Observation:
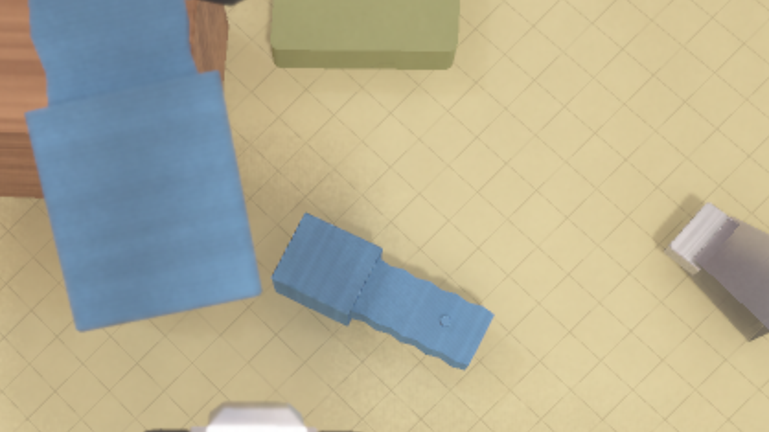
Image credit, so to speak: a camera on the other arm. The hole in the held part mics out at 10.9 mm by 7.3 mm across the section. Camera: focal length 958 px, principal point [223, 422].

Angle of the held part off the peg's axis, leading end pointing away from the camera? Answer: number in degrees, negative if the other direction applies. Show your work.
If it were straight, the held part would be seen about 83° from end-on
It's seen about 85° from end-on
Its back end leans 85 - 83 = 2° farther from the camera, so its leading end points closer to the camera
Answer: -2
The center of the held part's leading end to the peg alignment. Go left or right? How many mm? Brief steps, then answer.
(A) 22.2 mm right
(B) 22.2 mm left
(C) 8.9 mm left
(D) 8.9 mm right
Leading end at [173, 306], peg at [256, 405]
Gap along the axis ≈ 10.1 mm
Pushed straight on, it lands at [173, 399]
Its miss has a component of 82.5 px left
Scale that way ≈ 9.24 px/mm
Offset = 82.5 / 9.24 = 8.9 mm
Answer: D
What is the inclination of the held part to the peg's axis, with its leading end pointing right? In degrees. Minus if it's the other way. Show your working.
Leading end at [173, 306]
30 mm back along its center line: [109, 13]
If it were straight, that would be at [172, 4]
The difference has a component of 63.4 px left
At about 10.04 px/mm, that's 63.4 / 10.04 = 6.3 mm
Its back end leans asin(6.3 / 30) = 12° that way, so its leading end points right
Answer: 12
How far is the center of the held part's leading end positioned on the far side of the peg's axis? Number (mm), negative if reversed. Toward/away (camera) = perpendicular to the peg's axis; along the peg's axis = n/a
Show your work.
Leading end at [173, 306], peg at [256, 405]
Gap along the axis ≈ 10.1 mm
Pushed straight on, it lands at [173, 399]
Its miss has a component of 5.5 px farther from the camera
Scale that way ≈ 2.09 px/mm
Offset = 5.5 / 2.09 = 2.6 mm
Answer: 2.6
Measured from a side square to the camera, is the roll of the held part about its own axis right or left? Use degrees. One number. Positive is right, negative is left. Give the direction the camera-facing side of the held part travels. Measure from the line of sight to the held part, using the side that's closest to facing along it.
-5
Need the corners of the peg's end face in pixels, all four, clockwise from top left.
[224, 401], [287, 402], [289, 409], [223, 408]
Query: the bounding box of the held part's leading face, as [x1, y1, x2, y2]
[75, 283, 263, 333]
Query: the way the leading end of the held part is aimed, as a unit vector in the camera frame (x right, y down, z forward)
[0.20, 0.96, 0.21]
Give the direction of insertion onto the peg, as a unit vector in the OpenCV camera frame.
[-0.01, 0.97, 0.25]
